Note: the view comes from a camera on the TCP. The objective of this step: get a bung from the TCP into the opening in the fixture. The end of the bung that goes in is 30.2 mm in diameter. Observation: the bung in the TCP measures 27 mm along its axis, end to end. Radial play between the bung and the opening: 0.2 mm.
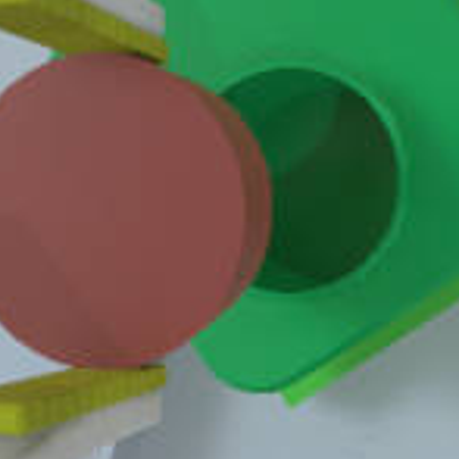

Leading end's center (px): (182, 201)
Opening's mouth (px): (286, 179)
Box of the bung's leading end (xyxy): [98, 108, 272, 293]
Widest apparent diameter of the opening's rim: 226 px
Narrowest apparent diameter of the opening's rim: 217 px
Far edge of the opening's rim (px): (180, 172)
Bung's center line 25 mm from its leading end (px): (99, 211)
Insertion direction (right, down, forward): [0.20, -0.03, 0.98]
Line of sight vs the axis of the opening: 14 degrees
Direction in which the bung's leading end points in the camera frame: [0.20, -0.08, 0.98]
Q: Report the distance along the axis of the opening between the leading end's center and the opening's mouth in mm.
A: Unclear from nearly end-on: about 4 to 20 mm. A side view would help.
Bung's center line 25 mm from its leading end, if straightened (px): (99, 198)
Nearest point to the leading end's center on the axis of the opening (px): (255, 176)
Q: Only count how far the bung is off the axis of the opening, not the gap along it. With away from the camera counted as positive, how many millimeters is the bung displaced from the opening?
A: 9.1 mm
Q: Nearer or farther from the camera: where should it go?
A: nearer
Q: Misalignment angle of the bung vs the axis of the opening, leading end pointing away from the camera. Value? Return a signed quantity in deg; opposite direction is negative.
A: 0
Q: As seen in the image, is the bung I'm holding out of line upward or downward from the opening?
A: downward
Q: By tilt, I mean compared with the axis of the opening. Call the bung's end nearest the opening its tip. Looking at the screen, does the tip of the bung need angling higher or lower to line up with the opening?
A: Lower
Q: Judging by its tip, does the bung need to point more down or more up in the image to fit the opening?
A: down
